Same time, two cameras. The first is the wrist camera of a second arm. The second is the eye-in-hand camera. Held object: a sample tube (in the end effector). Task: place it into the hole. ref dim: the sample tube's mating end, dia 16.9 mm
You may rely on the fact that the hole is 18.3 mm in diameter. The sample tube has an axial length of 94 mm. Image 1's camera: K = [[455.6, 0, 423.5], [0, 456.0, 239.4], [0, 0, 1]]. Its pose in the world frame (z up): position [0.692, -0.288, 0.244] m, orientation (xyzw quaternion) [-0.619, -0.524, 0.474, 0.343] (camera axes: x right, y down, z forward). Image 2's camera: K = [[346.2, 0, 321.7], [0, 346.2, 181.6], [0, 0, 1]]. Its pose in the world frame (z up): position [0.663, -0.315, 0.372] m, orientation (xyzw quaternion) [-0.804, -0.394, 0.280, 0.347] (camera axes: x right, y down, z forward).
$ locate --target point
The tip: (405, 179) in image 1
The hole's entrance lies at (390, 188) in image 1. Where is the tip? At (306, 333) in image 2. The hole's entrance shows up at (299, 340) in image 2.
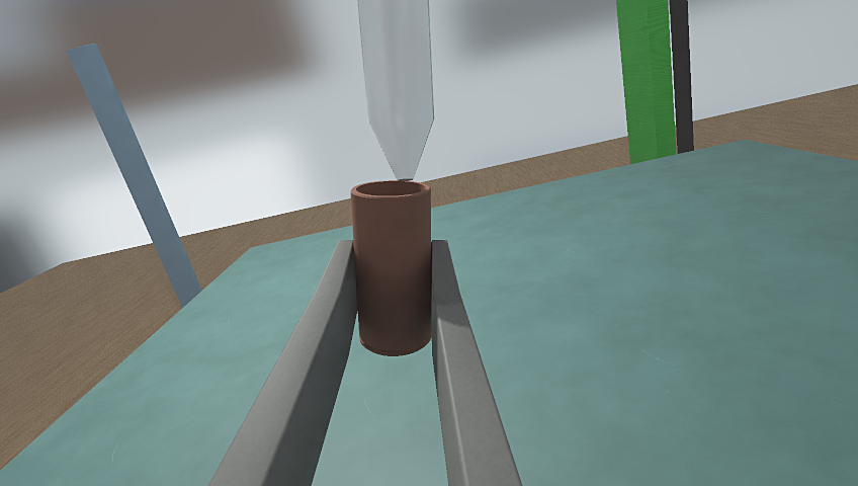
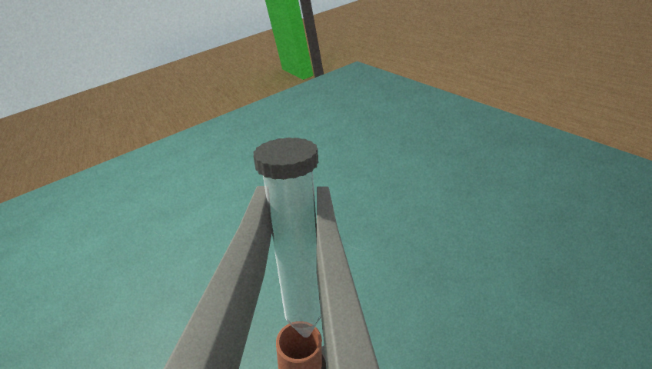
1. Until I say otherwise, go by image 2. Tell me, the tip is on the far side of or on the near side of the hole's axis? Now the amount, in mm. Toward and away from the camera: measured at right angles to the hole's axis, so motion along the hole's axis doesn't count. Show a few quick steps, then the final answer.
Image 2: tip at (306, 333), hole at (299, 340)
Image 1: tip at (405, 179), hole at (390, 188)
Let g be the gap along the axis, d the offset away from image 2's camera, and s the offset to the right in image 2
s ≈ 3.4 mm
In image 2 it looks 2.7 mm out along the axis: 0.57 g + 0.82 d - 0.01 s = 2.7
In image 1 it looks 2.0 mm out along the axis: 0.98 g + 0.18 d - 0.11 s = 2.0
Solving: g = 2.1 mm, d = 1.9 mm
Answer: Far side, 1.9 mm
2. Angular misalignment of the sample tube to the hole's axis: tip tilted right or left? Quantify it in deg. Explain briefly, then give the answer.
Tip at (306, 333)
50 mm back along its center line: (296, 251)
If it were straight, that would be at (304, 252)
The difference has a component of 7.4 px left
At about 2.57 px/mm, that's 7.4 / 2.57 = 2.9 mm
Its rear end leans asin(2.9 / 50) = 3° that way, so its tip points right
Answer: Right, 3°
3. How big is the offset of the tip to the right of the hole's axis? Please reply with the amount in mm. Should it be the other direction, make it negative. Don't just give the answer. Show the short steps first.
Tip at (306, 333), hole at (299, 340)
Gap along the axis ≈ 2.1 mm
Pushed straight in, it lands at (306, 336)
Its miss has a component of 7.3 px right
Scale that way ≈ 2.16 px/mm
Offset = 7.3 / 2.16 = 3.4 mm
Answer: 3.4
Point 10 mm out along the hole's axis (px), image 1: (389, 149)
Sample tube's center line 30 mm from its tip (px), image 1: (397, 57)
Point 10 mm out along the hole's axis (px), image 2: (298, 326)
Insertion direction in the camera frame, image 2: [-0.01, 0.86, 0.51]
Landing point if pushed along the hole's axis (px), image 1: (405, 187)
